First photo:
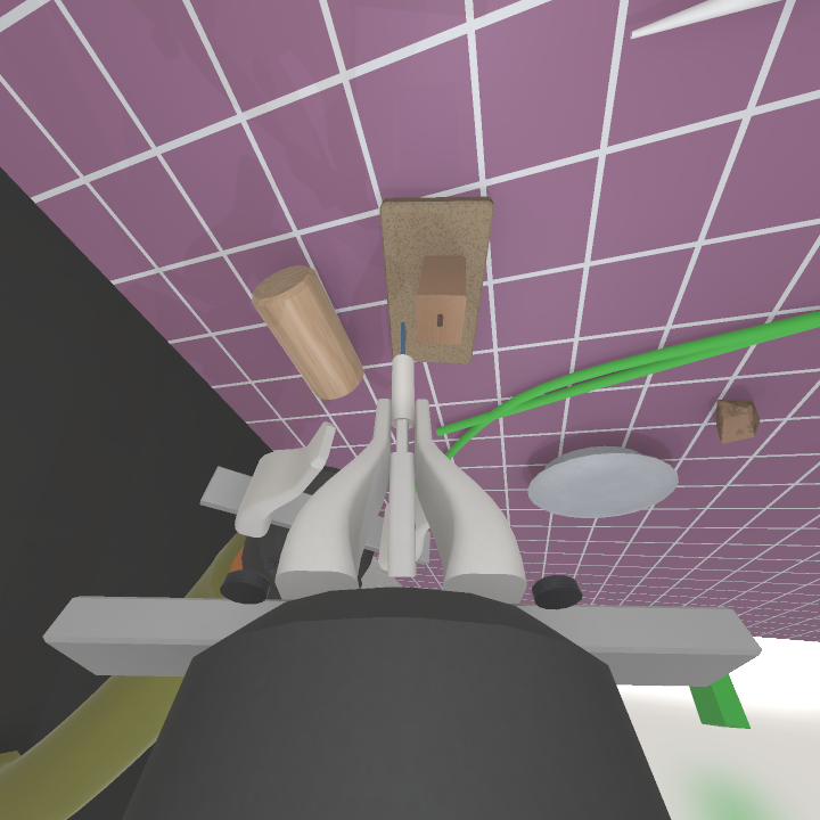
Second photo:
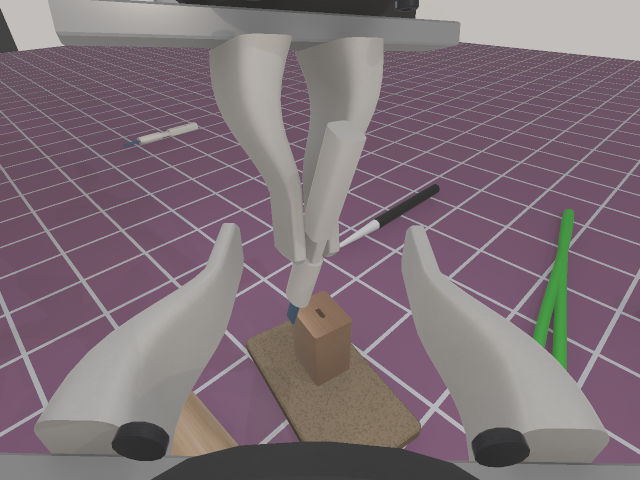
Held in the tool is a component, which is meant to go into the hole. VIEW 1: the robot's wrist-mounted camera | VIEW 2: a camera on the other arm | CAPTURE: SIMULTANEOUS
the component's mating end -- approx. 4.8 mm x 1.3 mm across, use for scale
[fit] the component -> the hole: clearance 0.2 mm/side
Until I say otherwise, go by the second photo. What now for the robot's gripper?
Tilt the component's tail end 12° left and 13° farther from the camera, pivoting on its leading end. Move the component 11 mm right and 6 mm farther from the camera. Then push it straight in.
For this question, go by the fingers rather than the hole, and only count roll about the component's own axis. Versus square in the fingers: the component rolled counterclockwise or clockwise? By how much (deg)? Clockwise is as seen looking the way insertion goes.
5° counterclockwise
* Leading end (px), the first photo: [403, 326]
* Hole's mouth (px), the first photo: [440, 321]
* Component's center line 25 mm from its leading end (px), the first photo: [403, 393]
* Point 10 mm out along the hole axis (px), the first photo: [438, 339]
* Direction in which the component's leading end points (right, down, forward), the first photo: [0.01, -0.92, 0.40]
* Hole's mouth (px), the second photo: [320, 312]
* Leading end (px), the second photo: [290, 318]
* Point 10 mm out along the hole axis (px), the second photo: [319, 292]
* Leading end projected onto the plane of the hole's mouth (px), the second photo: [291, 326]
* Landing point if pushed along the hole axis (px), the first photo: [404, 319]
